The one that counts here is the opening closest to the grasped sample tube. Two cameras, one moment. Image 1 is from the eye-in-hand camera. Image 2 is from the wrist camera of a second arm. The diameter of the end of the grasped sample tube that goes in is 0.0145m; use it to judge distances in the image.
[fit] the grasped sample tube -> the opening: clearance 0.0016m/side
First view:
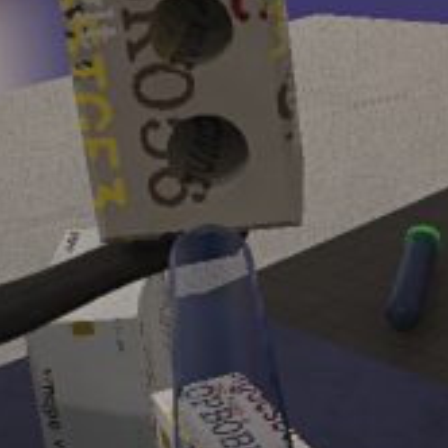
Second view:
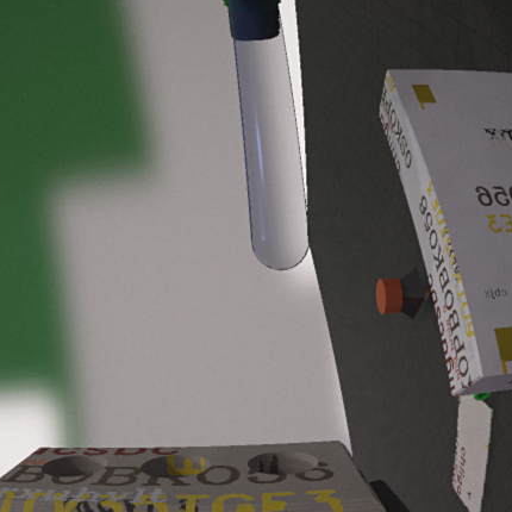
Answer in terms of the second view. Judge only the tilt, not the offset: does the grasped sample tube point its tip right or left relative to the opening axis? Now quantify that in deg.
Right, 1 deg

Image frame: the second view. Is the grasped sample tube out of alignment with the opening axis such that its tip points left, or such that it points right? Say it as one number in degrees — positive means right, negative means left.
1
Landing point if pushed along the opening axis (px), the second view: (288, 456)
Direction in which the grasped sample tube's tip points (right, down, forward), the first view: [-0.10, -0.27, 0.96]
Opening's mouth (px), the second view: (282, 462)
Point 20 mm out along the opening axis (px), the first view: (198, 187)
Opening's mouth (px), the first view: (207, 153)
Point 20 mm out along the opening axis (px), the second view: (281, 383)
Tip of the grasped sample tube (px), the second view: (282, 269)
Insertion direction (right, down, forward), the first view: [0.03, -0.29, 0.96]

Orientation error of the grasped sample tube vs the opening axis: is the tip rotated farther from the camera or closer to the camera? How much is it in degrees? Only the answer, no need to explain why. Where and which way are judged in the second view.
Closer, 8 deg

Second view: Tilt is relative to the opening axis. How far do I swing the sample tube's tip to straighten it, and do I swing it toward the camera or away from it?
8°, away from the camera
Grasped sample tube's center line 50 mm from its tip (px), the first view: (226, 394)
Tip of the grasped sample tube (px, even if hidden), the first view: (209, 250)
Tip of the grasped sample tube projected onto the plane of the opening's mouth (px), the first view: (228, 160)

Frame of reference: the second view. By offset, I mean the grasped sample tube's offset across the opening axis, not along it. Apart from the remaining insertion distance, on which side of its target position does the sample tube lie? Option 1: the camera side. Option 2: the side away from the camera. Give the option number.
2

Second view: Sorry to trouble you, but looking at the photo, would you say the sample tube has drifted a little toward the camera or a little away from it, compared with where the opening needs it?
away
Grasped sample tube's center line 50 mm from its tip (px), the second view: (265, 90)

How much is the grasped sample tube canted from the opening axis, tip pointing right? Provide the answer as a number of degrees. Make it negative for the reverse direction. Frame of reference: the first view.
-7

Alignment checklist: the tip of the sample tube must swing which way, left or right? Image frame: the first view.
right
